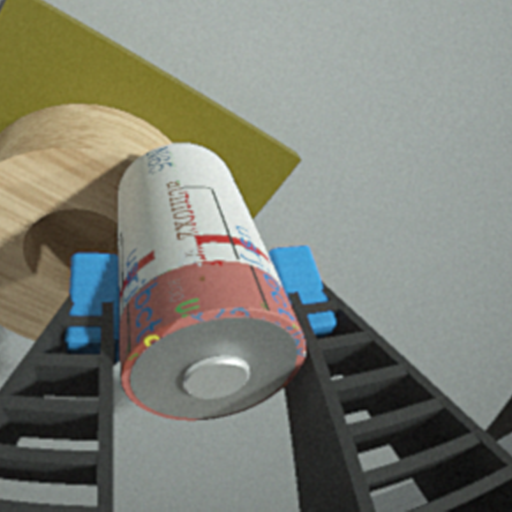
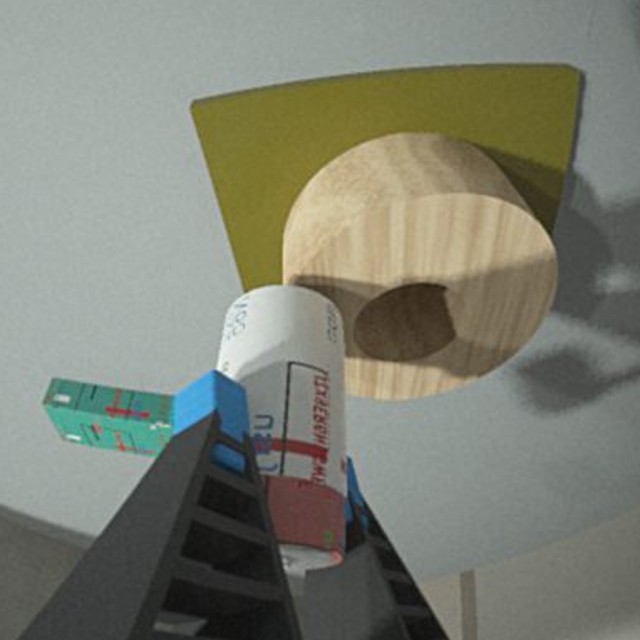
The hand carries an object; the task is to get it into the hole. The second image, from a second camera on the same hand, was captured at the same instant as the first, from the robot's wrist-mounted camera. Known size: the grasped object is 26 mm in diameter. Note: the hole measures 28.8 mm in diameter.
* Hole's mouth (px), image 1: [78, 254]
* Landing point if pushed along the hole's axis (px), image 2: [284, 313]
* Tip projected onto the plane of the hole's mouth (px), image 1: [174, 186]
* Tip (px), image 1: [175, 195]
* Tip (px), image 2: [284, 326]
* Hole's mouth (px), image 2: [410, 326]
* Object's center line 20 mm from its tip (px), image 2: [278, 404]
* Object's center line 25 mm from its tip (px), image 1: [191, 265]
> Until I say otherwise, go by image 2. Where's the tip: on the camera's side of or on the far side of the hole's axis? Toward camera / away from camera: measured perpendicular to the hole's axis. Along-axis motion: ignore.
Camera's side
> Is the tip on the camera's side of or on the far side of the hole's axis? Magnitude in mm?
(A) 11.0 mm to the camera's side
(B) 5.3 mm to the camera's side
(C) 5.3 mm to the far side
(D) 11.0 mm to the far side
A
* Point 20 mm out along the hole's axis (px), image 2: [425, 397]
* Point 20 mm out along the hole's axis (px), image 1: [70, 310]
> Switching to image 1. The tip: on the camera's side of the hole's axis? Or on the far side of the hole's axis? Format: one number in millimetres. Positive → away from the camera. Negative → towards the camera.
-20.7
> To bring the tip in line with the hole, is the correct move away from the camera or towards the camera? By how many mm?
20.7 mm away
